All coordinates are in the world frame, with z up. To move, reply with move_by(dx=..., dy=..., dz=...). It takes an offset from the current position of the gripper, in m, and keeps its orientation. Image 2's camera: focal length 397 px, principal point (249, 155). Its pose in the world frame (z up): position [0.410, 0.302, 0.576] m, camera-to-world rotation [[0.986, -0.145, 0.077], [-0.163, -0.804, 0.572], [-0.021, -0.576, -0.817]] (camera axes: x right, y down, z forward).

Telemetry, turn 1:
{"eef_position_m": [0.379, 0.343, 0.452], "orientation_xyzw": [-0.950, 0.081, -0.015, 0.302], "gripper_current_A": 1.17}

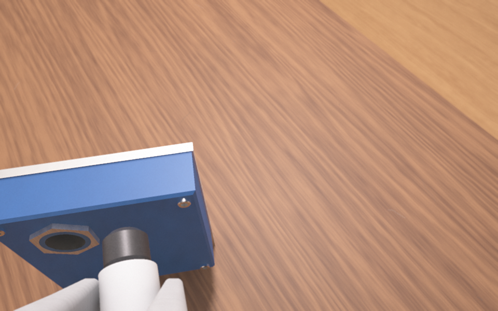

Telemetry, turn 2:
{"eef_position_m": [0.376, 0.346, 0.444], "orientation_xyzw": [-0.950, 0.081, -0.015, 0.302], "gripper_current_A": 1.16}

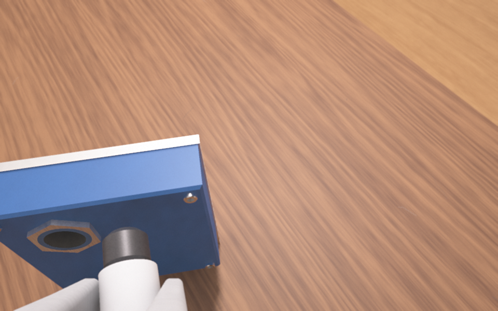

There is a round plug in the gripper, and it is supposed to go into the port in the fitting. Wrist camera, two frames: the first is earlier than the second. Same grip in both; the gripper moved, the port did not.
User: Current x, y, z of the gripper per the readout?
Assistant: [0.376, 0.346, 0.444]

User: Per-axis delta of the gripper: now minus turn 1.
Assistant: [-0.003, 0.003, -0.008]

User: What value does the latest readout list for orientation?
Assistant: [-0.950, 0.081, -0.015, 0.302]
